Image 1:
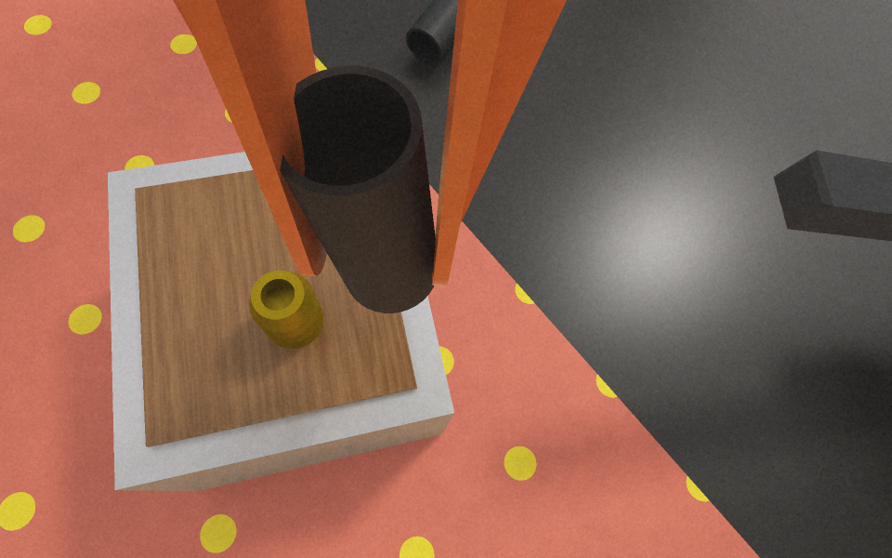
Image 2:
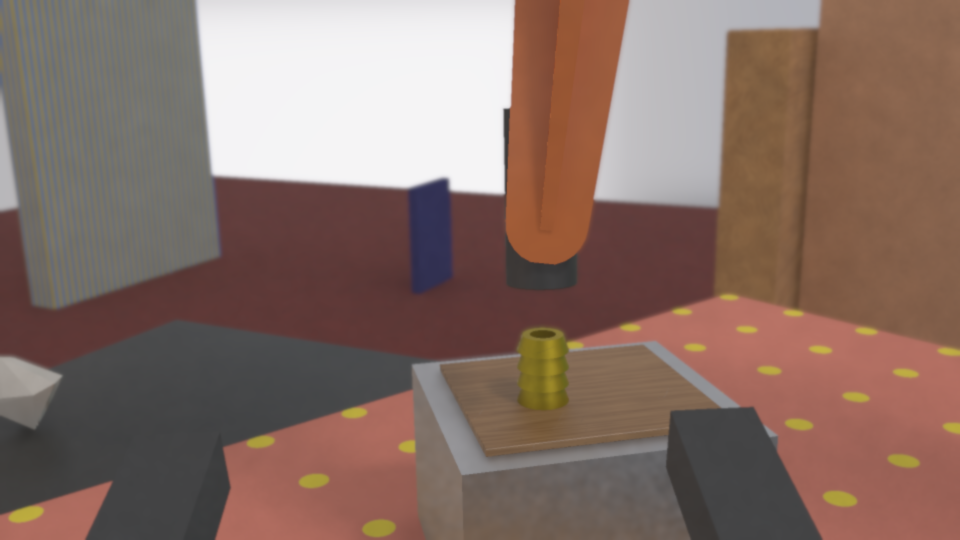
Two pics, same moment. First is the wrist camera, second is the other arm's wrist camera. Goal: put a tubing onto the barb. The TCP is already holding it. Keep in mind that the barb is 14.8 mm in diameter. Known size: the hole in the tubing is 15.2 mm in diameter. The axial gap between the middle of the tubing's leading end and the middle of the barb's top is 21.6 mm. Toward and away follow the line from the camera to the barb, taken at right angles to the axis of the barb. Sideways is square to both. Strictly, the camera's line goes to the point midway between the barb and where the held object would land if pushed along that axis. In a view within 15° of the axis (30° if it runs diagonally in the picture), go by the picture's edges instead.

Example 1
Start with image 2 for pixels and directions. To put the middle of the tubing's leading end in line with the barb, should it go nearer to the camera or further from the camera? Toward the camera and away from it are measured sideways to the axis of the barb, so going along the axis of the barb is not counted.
Further
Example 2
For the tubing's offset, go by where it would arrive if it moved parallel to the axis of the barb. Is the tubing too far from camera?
No
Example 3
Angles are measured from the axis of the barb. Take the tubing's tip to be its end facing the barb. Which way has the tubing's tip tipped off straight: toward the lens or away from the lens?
Toward the lens, by 5.6°.
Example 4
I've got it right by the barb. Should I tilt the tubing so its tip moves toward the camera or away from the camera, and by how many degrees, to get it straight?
Tip away from the camera, 5.6°
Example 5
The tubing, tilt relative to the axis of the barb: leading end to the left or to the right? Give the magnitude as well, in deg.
Right, 0.5°
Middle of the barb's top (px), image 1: (277, 294)
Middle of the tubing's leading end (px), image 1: (391, 268)
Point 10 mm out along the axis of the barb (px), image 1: (267, 278)
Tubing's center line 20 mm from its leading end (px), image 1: (375, 219)
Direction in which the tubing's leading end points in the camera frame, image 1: [0.03, 0.36, 0.93]
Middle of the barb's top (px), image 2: (542, 334)
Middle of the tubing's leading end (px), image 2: (541, 284)
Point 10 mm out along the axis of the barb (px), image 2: (542, 299)
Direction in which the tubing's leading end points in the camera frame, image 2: [0.02, 0.99, 0.15]
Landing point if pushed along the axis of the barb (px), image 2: (541, 366)
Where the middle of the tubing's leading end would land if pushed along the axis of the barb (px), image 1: (393, 305)
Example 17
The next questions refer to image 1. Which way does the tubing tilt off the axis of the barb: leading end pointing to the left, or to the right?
Right
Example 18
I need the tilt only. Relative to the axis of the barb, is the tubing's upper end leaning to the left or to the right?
Left
